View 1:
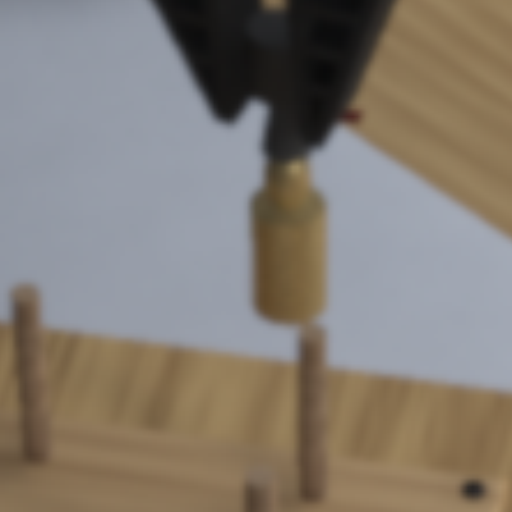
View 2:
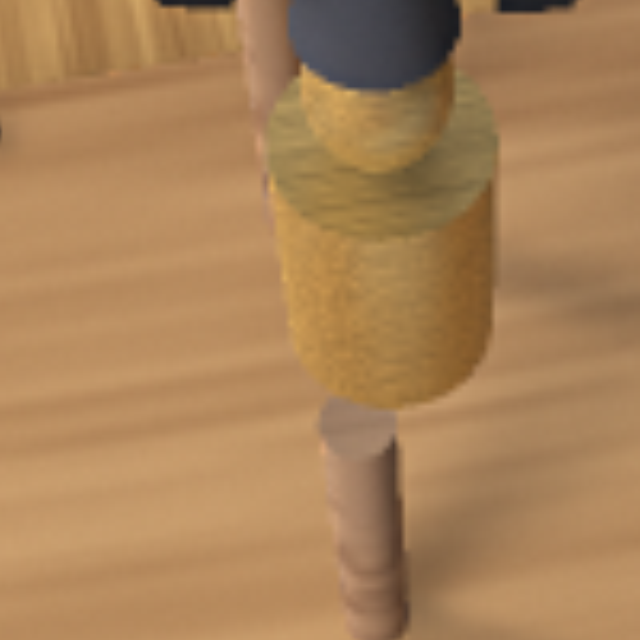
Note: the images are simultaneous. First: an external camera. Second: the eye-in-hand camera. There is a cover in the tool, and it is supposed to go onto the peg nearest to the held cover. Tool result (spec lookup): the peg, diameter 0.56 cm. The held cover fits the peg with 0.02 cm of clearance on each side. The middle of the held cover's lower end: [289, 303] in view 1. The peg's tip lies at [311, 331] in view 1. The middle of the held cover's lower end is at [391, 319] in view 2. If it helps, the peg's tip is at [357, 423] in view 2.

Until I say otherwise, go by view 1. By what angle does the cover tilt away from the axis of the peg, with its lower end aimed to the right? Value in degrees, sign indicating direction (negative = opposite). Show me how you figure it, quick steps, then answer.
Lower end at [289, 303]
50 mm back along its center line: [286, 78]
If it were straight, that would be at [286, 78]
The difference has a component of 0.0 px to the right
At about 5.74 px/mm, that's 0.0 / 5.74 = 0.0 mm
Its rear end leans asin(0.0 / 50) = 0° that way
=> 0

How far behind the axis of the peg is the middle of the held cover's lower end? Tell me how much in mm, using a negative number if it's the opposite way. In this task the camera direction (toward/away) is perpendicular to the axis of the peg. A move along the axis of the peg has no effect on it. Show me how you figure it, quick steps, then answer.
View 1: lower end at [289, 303], peg at [311, 331]
View 2: lower end at [391, 319], peg at [357, 423]
Let g be the gap along the axis, d the offset away from view 1's camera, and s the offset to the right in view 1
s ≈ -4.0 mm
In view 1 it looks 5.2 mm out along the axis: 0.78 g + 0.62 d = 5.2
In view 2 it looks 6.9 mm out along the axis: 0.43 g - 0.86 d - 0.29 s = 6.9
Solving: g = 8.6 mm, d = -2.4 mm
=> -2.4

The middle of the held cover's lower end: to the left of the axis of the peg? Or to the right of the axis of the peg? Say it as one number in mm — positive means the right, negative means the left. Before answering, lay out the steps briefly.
Lower end at [289, 303], peg at [311, 331]
Gap along the axis ≈ 8.6 mm
Pushed straight on, it lands at [290, 339]
Its miss has a component of 21.5 px to the left
Scale that way ≈ 5.37 px/mm
Offset = 21.5 / 5.37 = 4.0 mm
=> -4.0
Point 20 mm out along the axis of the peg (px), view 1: [310, 246]
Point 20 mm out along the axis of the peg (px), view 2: [344, 289]
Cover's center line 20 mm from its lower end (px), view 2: [382, 165]
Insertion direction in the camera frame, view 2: [0.01, 0.66, 0.75]
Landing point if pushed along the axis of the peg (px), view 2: [394, 375]
